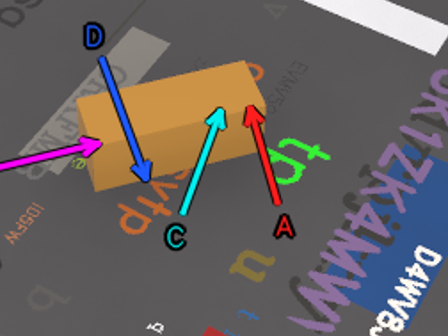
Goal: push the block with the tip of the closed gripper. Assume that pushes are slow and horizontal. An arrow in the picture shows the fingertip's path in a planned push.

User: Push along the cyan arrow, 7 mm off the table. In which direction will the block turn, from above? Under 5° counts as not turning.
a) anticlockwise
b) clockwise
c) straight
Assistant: a
